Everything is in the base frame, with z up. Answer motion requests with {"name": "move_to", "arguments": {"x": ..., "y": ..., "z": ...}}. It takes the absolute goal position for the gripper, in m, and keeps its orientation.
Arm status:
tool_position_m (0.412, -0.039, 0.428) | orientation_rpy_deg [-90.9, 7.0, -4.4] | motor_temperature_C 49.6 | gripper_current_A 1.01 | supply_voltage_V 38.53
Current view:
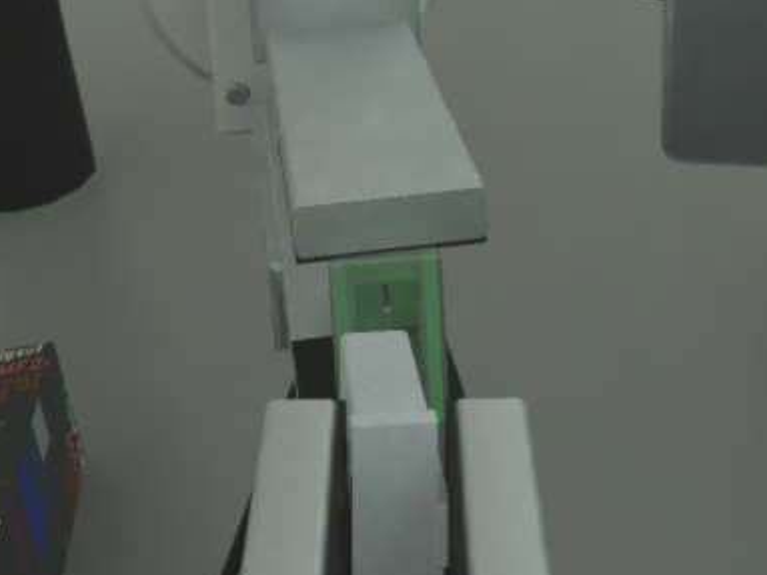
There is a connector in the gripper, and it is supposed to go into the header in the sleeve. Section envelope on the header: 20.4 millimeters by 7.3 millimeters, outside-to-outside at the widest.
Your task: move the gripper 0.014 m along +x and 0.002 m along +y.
{"name": "move_to", "arguments": {"x": 0.426, "y": -0.037, "z": 0.428}}
